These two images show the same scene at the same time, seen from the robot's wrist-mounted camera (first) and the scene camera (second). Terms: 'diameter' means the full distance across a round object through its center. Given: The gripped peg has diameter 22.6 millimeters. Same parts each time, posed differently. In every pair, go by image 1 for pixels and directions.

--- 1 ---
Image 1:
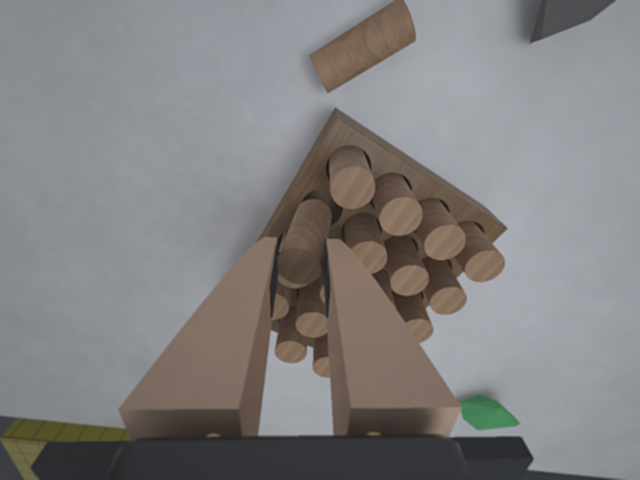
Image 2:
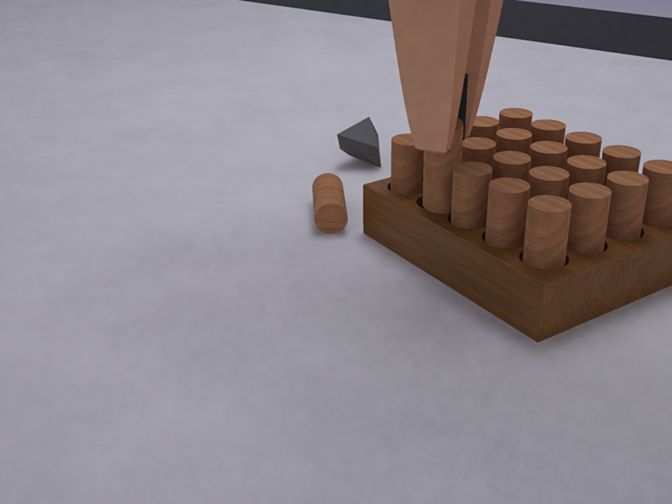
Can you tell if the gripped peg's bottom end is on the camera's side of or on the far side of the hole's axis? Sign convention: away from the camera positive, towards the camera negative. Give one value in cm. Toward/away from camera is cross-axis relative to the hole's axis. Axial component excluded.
0.42

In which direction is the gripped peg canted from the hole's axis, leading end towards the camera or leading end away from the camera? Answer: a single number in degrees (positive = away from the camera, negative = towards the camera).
-2.2

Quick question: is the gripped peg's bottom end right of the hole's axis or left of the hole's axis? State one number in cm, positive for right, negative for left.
-0.47

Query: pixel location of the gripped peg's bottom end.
x=314, y=215

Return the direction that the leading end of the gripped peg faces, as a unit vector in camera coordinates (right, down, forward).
[0.12, -0.54, 0.84]

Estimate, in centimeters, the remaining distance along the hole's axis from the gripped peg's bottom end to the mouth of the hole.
0.15 cm

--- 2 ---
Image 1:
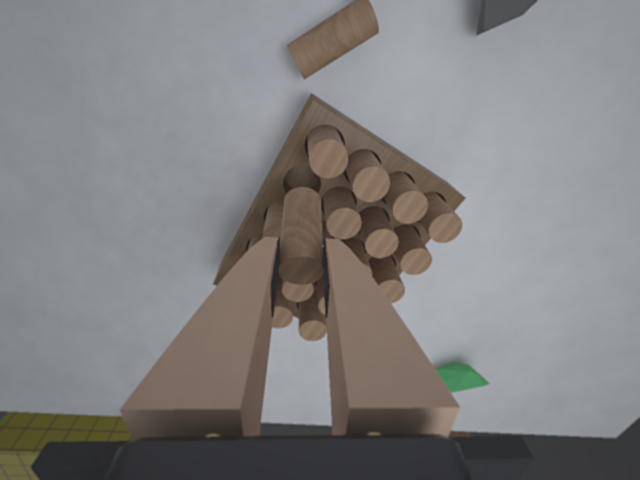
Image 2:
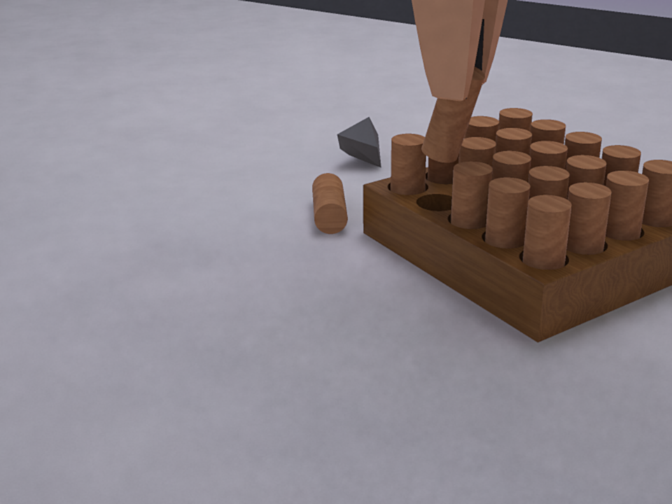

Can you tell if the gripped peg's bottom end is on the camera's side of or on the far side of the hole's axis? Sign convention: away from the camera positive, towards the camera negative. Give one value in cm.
-0.02

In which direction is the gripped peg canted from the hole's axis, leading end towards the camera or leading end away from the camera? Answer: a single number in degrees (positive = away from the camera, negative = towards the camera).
-15.7

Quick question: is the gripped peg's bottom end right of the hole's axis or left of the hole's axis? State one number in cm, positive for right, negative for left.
0.00

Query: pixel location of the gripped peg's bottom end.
x=302, y=202

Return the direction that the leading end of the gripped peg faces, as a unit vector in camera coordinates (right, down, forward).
[-0.03, -0.72, 0.69]

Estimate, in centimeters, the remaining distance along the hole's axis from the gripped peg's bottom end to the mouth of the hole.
3.30 cm

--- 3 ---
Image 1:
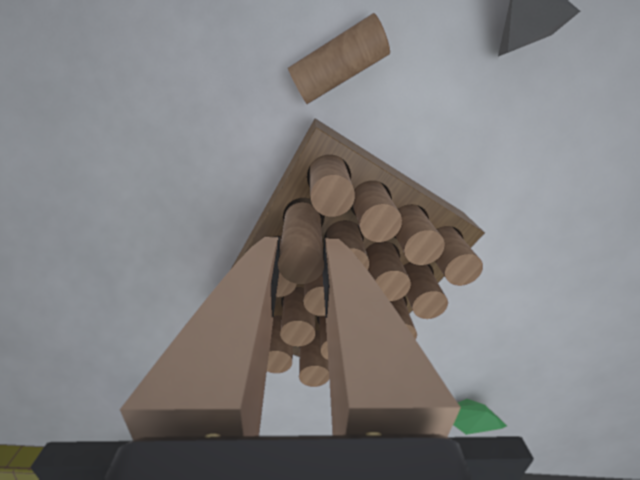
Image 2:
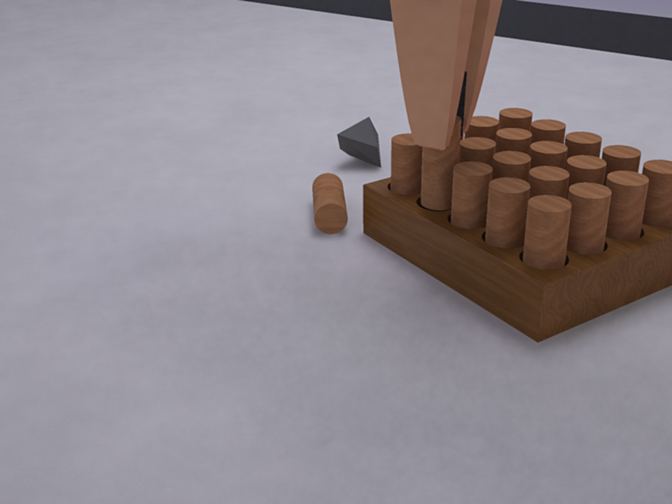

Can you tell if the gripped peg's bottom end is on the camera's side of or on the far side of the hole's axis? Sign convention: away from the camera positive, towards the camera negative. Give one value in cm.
0.12

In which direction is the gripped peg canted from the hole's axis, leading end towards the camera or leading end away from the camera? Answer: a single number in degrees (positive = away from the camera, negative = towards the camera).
0.2

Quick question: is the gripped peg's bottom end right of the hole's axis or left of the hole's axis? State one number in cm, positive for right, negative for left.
-0.07

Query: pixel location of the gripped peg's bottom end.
x=302, y=219

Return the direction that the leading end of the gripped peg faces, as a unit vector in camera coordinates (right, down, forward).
[-0.04, -0.48, 0.88]

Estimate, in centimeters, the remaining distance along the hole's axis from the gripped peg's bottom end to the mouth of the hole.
0.02 cm

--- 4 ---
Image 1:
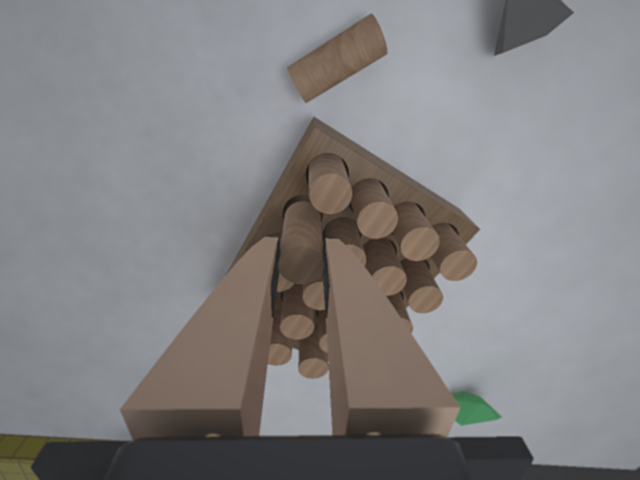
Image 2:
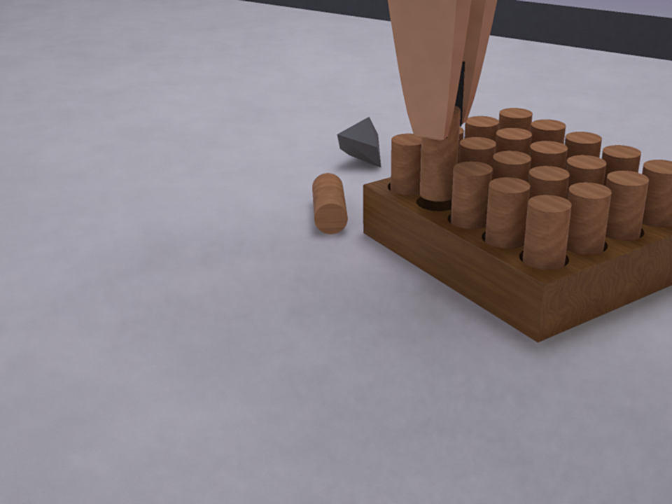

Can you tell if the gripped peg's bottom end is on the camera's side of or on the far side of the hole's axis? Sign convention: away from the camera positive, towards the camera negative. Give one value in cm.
0.00

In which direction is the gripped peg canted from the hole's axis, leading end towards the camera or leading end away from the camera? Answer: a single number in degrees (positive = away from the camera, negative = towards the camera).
0.0

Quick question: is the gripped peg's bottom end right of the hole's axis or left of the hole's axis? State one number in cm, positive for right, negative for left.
0.00

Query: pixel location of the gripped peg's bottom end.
x=302, y=217

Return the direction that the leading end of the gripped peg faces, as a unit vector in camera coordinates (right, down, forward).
[-0.04, -0.50, 0.87]

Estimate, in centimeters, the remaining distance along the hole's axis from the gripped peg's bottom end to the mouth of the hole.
0.57 cm

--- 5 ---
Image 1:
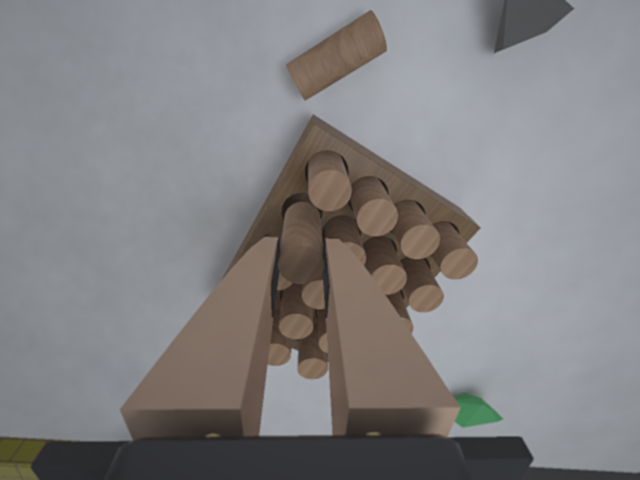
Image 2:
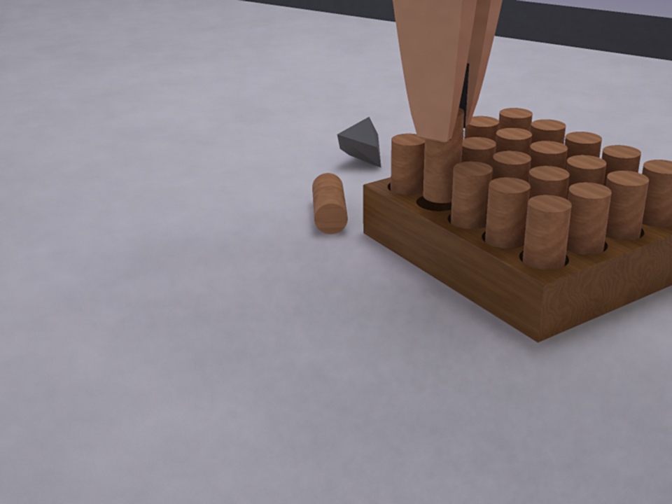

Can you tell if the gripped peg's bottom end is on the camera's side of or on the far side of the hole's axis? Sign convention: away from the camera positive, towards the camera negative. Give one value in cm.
0.21

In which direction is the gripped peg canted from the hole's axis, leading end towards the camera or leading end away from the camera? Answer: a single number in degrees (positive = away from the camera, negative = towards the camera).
0.0

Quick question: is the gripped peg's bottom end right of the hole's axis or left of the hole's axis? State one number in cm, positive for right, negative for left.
0.05

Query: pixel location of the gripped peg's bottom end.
x=302, y=218

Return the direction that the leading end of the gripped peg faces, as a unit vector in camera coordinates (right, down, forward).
[-0.04, -0.49, 0.87]

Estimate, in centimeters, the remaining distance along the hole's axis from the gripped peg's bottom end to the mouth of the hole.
0.48 cm
